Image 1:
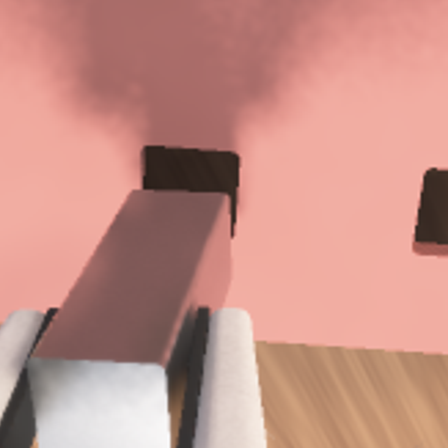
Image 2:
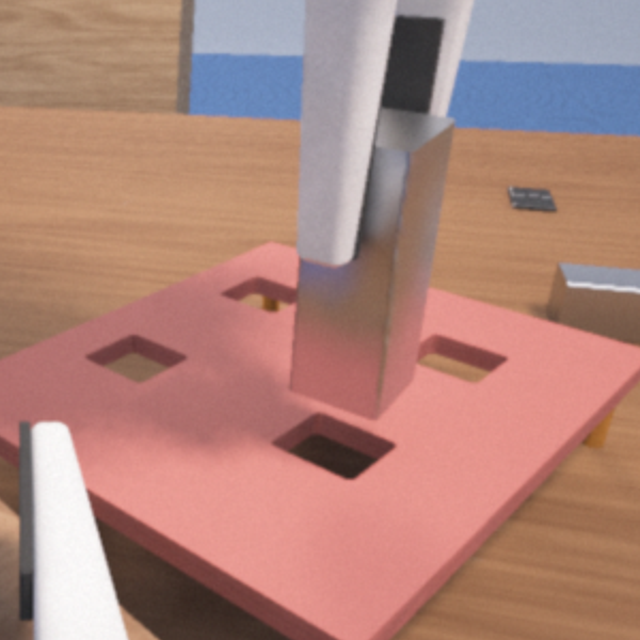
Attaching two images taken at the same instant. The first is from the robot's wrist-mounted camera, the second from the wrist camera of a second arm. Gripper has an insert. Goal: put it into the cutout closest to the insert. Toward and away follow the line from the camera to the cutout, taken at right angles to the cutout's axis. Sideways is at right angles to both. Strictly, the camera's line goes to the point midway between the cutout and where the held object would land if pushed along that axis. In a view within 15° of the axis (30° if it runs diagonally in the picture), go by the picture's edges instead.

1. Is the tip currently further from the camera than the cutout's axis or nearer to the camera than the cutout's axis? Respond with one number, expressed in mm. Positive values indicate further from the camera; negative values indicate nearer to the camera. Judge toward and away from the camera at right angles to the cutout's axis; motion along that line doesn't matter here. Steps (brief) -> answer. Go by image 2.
Image 2: tip at (351, 383), cutout at (333, 444)
Image 1: tip at (181, 237), cutout at (188, 193)
Let g be the gap along the axis, d the offset away from image 2's camera, and s the offset to the right in image 2
s ≈ 1.5 mm
In image 2 it looks 11.3 mm out along the axis: 0.85 g + 0.53 d = 11.3
In image 1 it looks 0.2 mm across the axis (right is positive): 0.82 d + 0.57 s = 0.2
Solving: g = 13.8 mm, d = -0.8 mm
So: -0.8

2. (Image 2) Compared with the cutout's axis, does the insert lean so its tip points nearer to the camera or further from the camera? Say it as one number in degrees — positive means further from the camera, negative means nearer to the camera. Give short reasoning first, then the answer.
Tip at (351, 383)
30 mm back along its center line: (369, 231)
If it were straight, that would be at (376, 224)
The difference has a component of 6.3 px nearer to the camera
At about 2.0 px/mm, that's 6.3 / 2.0 = 3.2 mm
Its rear end leans asin(3.2 / 30) = 6° that way, so its tip points further from the camera
So: 6

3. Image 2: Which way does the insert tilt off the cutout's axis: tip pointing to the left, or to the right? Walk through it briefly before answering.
Tip at (351, 383)
30 mm back along its center line: (369, 231)
If it were straight, that would be at (376, 224)
The difference has a component of 6.0 px to the left
At about 6.52 px/mm, that's 6.0 / 6.52 = 0.9 mm
Its rear end leans asin(0.9 / 30) = 2° that way, so its tip points to the right
So: right

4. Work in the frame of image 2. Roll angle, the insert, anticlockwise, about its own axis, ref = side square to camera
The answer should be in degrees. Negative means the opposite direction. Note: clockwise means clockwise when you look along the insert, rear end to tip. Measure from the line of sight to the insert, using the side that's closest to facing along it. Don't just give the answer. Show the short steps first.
Across its tip, its midline runs from (309, 369) to (396, 398)
Square to the camera, that would run from (303, 377) to (400, 389)
So it's rolled about 22° clockwise
So: -22

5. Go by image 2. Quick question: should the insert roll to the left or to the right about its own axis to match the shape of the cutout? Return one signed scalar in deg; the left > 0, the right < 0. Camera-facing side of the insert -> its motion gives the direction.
5
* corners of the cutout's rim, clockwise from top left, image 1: (140, 144), (240, 152), (234, 240), (138, 233)
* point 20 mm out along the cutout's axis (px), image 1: (177, 246)
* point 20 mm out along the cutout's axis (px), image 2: (348, 349)
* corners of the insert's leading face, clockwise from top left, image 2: (286, 390), (329, 349), (416, 376), (376, 422)
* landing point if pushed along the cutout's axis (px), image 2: (341, 447)
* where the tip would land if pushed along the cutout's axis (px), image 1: (188, 202)

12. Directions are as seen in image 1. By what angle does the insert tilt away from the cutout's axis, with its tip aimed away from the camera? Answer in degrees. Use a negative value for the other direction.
-2

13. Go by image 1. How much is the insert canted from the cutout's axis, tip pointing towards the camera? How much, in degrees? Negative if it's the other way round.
2

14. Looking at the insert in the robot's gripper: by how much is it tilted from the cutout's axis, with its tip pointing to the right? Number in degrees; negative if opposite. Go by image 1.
6

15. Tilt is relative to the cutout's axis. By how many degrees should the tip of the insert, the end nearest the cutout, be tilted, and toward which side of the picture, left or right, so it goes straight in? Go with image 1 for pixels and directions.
6° to the left
